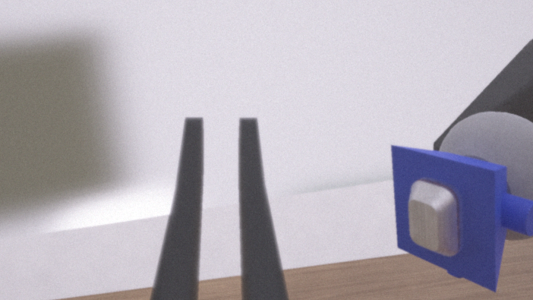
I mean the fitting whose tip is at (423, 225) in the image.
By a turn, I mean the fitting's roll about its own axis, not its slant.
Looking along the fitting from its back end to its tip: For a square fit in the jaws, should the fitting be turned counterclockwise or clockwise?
counterclockwise
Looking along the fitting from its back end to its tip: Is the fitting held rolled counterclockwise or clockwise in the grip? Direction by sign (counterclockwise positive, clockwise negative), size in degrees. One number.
-4
